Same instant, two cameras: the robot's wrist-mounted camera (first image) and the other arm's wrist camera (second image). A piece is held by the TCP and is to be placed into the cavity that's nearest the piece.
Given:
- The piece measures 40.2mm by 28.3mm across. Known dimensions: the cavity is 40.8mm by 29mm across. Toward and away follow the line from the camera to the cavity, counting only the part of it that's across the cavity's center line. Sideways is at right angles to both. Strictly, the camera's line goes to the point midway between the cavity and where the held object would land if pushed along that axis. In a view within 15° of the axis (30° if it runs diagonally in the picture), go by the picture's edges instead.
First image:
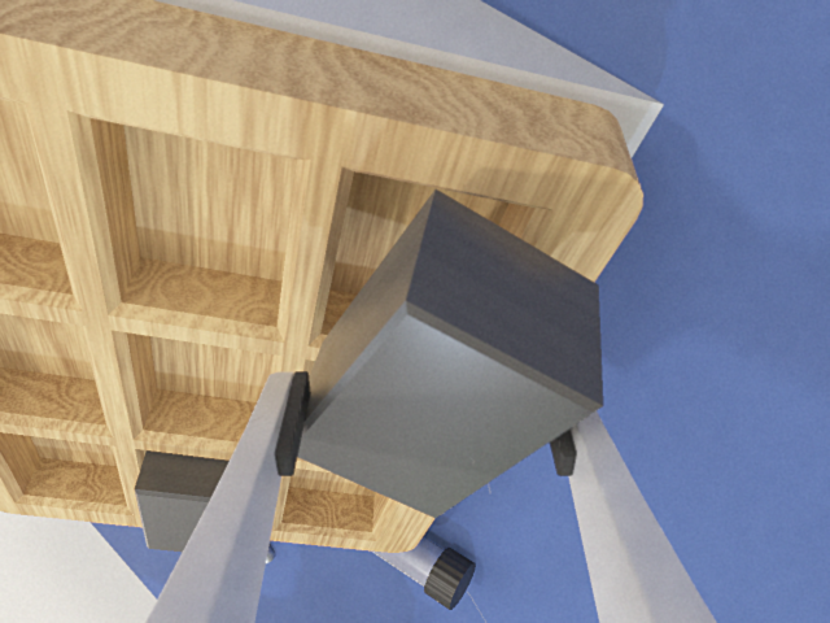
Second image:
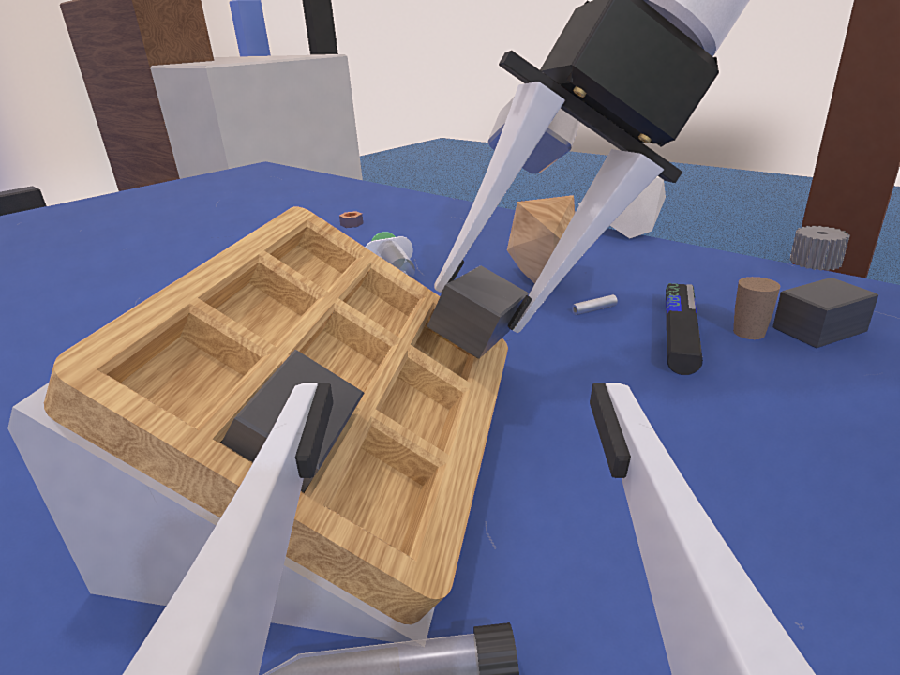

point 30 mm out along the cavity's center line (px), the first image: (412, 439)
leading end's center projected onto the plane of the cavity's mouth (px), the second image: (460, 342)

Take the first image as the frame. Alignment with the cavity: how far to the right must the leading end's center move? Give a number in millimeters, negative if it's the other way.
-5.5

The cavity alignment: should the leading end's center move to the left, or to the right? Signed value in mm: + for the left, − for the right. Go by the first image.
5.5
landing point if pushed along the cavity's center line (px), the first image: (447, 277)
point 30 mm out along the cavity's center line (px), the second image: (485, 294)

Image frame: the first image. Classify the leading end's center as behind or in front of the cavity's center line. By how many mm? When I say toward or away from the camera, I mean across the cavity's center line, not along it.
2.4 mm in front

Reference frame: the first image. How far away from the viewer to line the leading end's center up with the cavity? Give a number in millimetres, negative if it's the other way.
2.4
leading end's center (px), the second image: (469, 330)
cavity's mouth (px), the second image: (451, 340)

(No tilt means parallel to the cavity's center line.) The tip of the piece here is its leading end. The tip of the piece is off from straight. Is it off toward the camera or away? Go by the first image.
away

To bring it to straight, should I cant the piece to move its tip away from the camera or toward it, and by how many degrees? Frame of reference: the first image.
Tip toward the camera, 5°

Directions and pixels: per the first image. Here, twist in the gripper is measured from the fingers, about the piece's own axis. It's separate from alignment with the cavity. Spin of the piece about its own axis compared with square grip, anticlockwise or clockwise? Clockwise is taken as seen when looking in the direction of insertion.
clockwise

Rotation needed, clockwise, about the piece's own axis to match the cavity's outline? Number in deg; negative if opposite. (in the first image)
-15

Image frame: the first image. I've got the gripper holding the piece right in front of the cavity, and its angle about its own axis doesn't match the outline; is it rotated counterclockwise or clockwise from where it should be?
It's rotated 15° clockwise from where it should be.
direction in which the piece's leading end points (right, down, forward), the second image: [-0.37, 0.81, 0.46]
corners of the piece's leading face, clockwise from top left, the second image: (428, 328), (462, 306), (506, 332), (477, 358)
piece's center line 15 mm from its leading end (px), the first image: (433, 382)
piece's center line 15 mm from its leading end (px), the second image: (481, 304)
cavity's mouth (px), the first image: (415, 286)

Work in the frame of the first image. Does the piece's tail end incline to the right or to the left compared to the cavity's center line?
left

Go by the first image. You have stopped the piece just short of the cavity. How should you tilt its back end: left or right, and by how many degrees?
Right, 9°
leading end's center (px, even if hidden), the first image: (447, 312)

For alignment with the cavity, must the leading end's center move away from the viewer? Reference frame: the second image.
no

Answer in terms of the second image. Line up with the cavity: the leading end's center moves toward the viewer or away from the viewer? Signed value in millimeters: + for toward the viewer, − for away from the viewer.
4.3

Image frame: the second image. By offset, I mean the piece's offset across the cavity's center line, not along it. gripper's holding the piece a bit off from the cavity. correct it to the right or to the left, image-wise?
to the left
